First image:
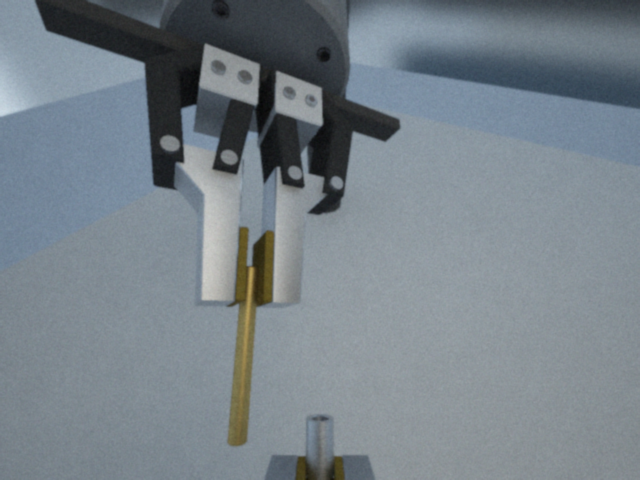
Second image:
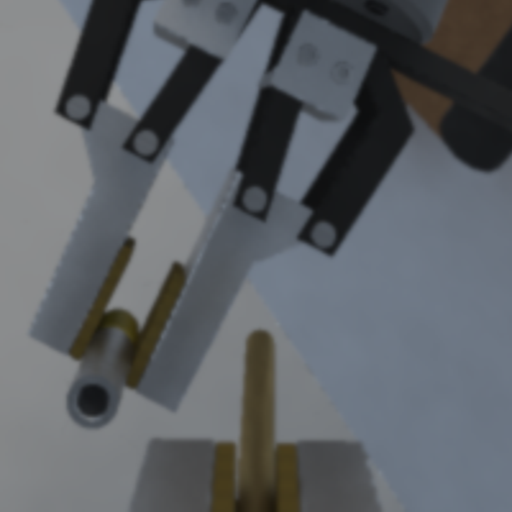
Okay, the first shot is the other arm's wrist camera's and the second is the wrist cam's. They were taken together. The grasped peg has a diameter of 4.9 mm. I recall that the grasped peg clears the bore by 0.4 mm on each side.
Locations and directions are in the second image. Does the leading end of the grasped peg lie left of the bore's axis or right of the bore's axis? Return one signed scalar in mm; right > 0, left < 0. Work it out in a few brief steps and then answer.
Tip at (260, 343), bore at (92, 401)
Gap along the axis ≈ 0.2 mm
Pushed straight in, it lands at (260, 342)
Its miss has a component of 153.6 px right
Scale that way ≈ 5.9 px/mm
Offset = 153.6 / 5.9 = 26.0 mm
Answer: +26.0

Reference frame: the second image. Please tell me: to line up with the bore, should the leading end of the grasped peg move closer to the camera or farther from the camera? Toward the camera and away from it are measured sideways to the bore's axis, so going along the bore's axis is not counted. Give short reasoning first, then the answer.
The second image: tip at (260, 343), bore at (92, 401)
The first image: tip at (237, 443), bore at (319, 417)
Let g be the gap along the axis, d the offset away from the second image's camera, and s the offset to the right in the second image
s ≈ 26.0 mm
In the second image it looks -15.8 mm out along the axis: 0.54 g + 0.83 d - 0.13 s = -15.8
In the first image it looks -5.5 mm out along the axis: 0.97 g + 0.25 d - 0.07 s = -5.5
Solving: g = 0.1 mm, d = -15.0 mm
Answer: farther

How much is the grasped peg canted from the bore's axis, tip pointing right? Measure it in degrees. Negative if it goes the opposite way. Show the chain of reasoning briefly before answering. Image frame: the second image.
Tip at (260, 343)
30 mm back along its center line: (256, 468)
If it were straight, that would be at (259, 468)
The difference has a component of 3.1 px left
At about 7.7 px/mm, that's 3.1 / 7.7 = 0.4 mm
Its back end leans asin(0.4 / 30) = 1° that way, so its tip points right
Answer: +1
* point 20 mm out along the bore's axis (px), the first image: (319, 351)
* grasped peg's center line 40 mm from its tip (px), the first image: (249, 283)
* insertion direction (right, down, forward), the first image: [0.00, 0.96, -0.27]
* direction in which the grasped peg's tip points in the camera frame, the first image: [-0.01, 0.96, -0.28]
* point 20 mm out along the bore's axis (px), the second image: (61, 489)
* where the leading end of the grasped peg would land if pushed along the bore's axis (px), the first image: (237, 444)
